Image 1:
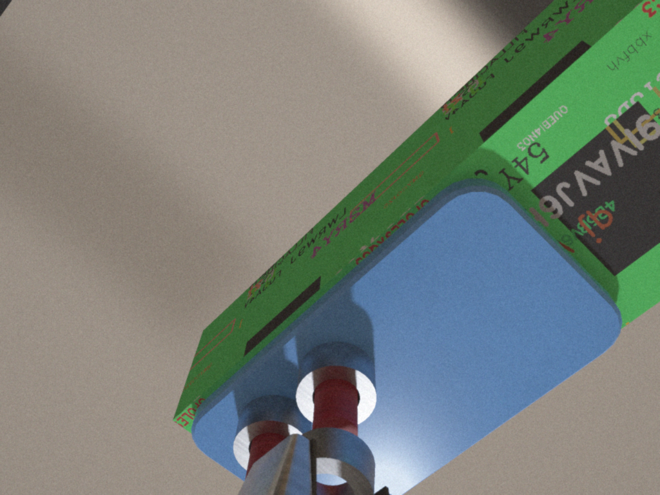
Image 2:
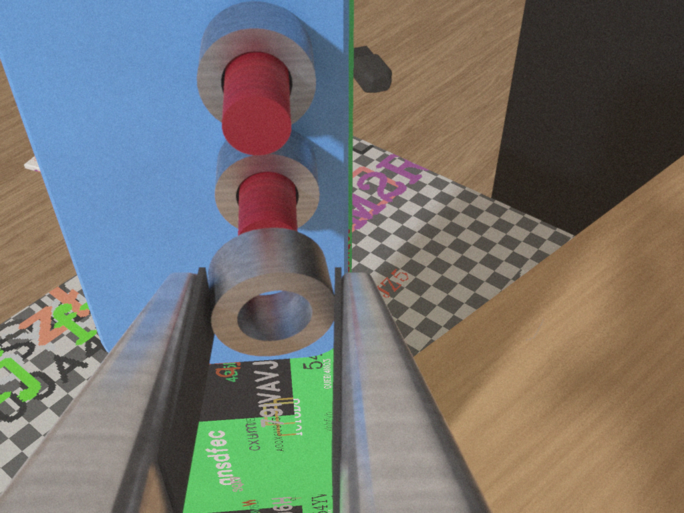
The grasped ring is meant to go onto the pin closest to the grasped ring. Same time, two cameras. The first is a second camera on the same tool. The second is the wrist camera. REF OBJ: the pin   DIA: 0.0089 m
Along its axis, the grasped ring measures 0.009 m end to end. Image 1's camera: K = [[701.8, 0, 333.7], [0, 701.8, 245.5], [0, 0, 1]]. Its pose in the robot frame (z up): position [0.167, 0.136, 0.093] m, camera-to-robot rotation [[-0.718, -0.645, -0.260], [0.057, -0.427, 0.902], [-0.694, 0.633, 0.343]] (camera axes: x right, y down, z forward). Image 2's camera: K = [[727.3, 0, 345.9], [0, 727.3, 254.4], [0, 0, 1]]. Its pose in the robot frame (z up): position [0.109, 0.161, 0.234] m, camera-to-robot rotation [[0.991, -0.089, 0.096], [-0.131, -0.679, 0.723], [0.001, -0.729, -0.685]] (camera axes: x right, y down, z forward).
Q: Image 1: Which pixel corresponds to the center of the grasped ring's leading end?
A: (330, 463)

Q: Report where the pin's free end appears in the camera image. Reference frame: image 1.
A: (334, 434)

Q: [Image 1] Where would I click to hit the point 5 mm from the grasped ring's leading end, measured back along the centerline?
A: (328, 482)

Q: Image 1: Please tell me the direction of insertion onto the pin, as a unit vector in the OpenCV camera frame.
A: [0.02, -0.46, 0.89]

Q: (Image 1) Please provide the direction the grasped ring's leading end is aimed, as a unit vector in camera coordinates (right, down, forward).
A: [0.08, -0.37, 0.92]

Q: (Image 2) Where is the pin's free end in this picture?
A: (268, 242)

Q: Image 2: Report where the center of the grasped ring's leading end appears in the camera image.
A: (267, 270)

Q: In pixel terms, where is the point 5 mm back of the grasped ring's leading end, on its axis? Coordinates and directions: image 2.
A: (271, 296)

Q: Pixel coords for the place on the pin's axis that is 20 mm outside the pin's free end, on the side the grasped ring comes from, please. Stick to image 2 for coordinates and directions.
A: (269, 348)

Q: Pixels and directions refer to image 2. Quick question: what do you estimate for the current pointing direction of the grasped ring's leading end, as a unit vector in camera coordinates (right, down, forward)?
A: [-0.19, -0.69, 0.70]

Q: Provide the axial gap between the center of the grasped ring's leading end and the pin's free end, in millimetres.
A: 6.9 mm

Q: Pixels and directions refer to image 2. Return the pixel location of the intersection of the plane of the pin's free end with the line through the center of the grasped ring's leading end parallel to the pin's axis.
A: (267, 237)

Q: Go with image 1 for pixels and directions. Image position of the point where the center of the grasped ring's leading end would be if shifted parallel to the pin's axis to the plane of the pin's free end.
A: (331, 437)

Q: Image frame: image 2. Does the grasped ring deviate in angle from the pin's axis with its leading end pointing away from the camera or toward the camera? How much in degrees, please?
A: toward, 1 degree

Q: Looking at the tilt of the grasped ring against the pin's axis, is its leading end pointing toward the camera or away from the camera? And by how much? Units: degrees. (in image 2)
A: toward, 1 degree

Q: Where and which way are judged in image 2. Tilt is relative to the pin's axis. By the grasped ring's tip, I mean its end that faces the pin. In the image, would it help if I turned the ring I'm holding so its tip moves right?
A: Yes

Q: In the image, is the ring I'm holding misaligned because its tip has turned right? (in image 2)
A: No

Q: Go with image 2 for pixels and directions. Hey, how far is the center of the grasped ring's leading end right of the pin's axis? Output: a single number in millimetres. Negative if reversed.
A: -0.1

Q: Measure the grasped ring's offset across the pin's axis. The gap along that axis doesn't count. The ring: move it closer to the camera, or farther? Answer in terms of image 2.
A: Farther

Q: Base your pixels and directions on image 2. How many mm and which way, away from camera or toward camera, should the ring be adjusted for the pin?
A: 1.0 mm away from the camera.
